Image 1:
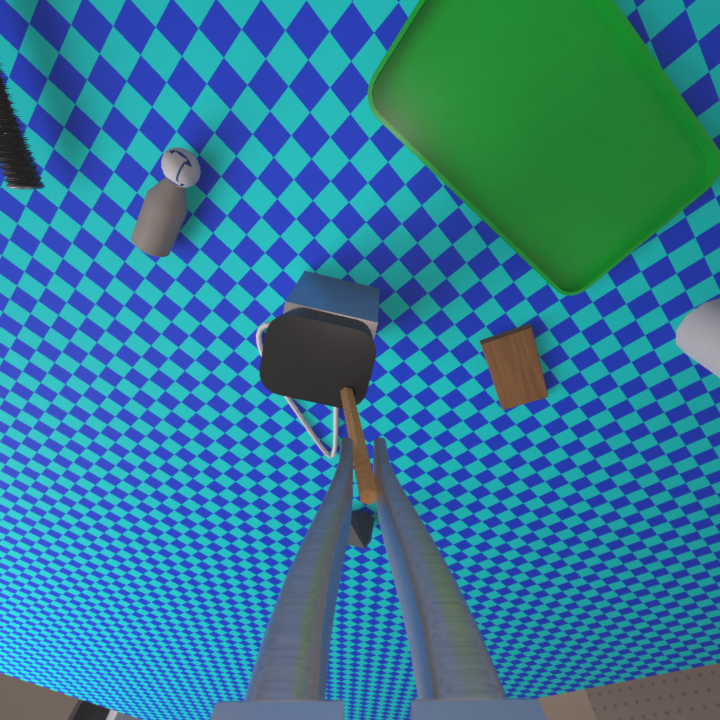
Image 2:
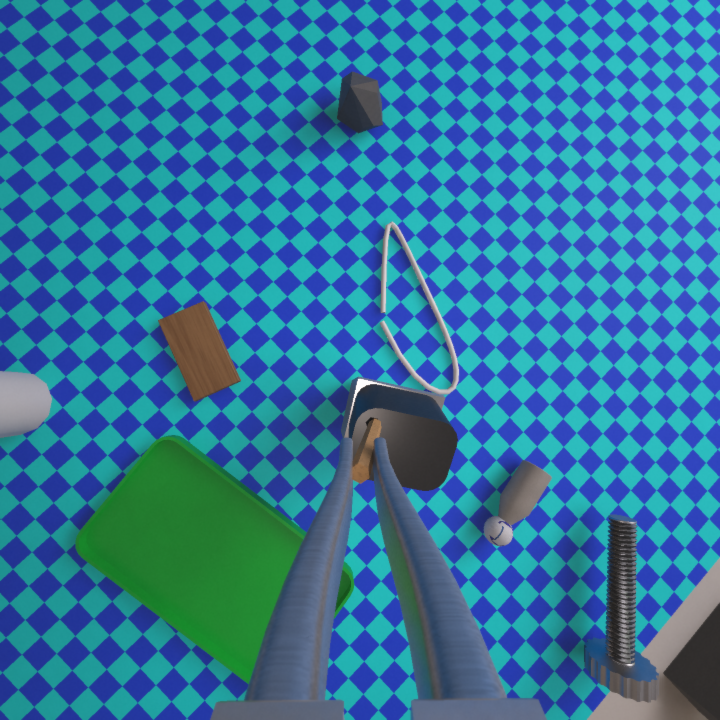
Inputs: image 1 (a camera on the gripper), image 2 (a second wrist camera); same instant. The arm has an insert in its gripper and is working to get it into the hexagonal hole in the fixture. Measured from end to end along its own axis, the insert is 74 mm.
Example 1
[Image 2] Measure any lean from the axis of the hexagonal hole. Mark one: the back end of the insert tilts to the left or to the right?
left
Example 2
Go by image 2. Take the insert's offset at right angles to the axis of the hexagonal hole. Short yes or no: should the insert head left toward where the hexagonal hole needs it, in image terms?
Yes
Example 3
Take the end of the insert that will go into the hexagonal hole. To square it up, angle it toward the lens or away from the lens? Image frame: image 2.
Toward the lens
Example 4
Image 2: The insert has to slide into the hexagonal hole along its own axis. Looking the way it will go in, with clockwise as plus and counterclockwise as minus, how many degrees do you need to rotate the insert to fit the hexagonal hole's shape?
-10°
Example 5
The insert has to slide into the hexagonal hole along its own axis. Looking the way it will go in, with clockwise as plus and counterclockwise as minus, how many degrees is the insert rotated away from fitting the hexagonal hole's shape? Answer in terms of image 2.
+10°
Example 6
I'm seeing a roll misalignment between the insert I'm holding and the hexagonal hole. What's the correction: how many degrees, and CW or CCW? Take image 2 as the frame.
10° CCW
